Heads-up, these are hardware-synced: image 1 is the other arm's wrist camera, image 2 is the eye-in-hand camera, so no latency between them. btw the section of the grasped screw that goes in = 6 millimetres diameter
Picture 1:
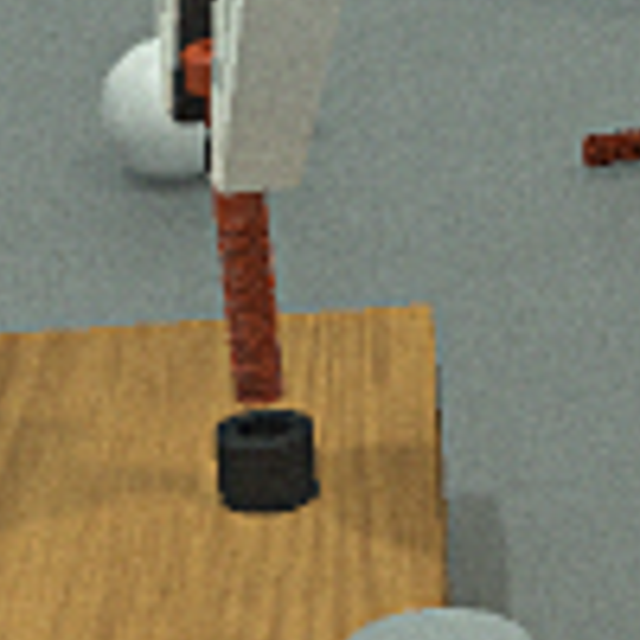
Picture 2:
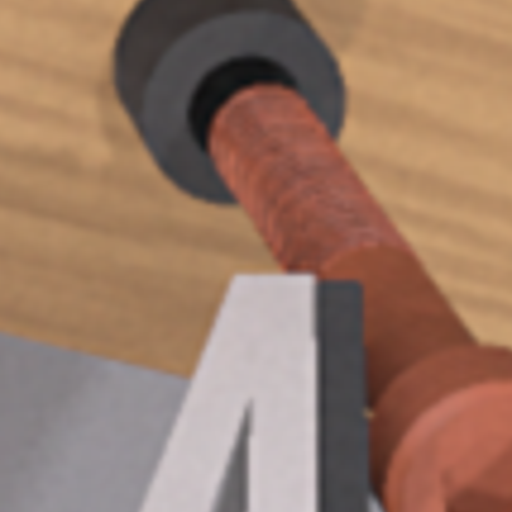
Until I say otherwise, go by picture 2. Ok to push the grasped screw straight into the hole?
Yes. It's lined up and straight, so guide it straight in.
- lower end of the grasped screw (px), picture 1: [260, 396]
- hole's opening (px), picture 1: [262, 428]
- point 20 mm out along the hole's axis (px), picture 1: [246, 263]
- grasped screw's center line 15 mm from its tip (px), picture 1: [247, 272]
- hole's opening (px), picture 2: [245, 110]
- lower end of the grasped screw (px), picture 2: [263, 136]
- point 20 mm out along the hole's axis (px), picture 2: [340, 253]
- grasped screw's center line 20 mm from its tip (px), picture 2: [362, 285]
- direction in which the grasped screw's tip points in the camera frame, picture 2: [-0.25, -0.36, 0.90]
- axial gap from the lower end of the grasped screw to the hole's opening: 3.9 mm
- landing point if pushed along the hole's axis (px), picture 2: [246, 110]
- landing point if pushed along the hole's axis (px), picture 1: [263, 427]
